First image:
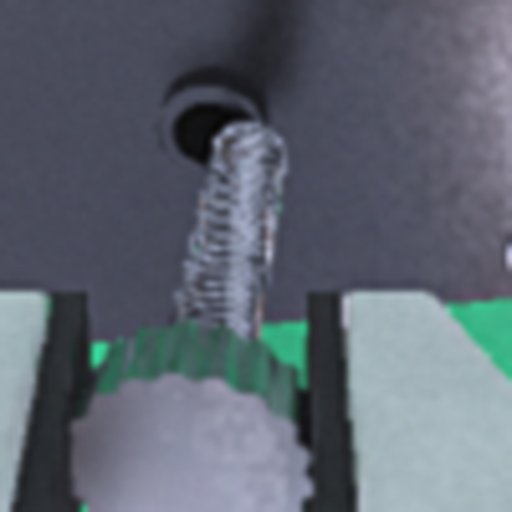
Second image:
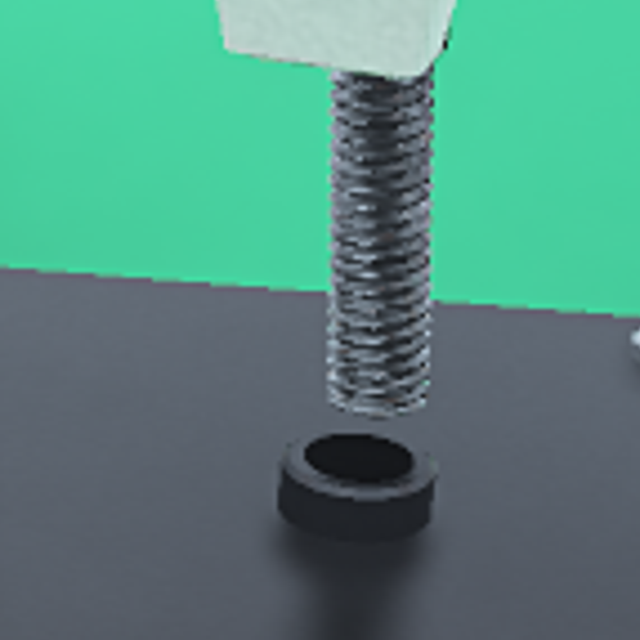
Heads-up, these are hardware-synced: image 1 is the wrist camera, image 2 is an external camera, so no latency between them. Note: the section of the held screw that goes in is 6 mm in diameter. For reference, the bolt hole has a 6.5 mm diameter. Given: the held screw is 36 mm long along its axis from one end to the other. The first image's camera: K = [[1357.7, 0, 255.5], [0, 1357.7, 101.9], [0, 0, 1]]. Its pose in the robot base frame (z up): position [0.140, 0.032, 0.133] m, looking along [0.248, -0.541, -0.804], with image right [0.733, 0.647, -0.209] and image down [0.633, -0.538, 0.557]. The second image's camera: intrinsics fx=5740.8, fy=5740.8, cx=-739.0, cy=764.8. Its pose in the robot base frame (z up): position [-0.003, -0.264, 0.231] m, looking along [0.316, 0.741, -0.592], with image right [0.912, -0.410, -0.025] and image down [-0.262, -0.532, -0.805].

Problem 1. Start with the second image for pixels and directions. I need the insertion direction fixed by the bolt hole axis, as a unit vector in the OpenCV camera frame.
[0.00, 0.87, 0.50]
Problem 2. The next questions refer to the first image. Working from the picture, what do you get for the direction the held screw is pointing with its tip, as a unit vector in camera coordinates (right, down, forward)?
[0.09, -0.47, 0.88]
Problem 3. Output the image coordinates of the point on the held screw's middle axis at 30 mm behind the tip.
[201, 401]
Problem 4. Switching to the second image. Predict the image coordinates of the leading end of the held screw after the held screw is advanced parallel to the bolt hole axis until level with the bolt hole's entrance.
[374, 433]
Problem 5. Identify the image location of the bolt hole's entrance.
[359, 457]
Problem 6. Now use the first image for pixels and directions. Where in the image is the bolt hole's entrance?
[210, 134]
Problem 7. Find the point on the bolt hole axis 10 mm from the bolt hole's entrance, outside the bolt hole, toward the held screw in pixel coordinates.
[193, 209]
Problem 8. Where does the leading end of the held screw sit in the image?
[249, 153]
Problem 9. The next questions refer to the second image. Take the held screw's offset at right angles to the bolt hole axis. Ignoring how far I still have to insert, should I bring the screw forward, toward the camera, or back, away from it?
I should bring it forward.
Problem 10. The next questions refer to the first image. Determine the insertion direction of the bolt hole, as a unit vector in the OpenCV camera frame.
[0.10, -0.54, 0.83]
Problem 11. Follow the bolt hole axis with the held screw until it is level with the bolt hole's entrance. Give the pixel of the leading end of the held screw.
[252, 137]
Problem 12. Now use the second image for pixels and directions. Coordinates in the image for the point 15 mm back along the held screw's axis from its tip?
[381, 160]
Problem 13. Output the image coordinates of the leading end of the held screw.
[378, 398]
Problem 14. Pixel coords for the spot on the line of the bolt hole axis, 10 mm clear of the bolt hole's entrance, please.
[375, 302]
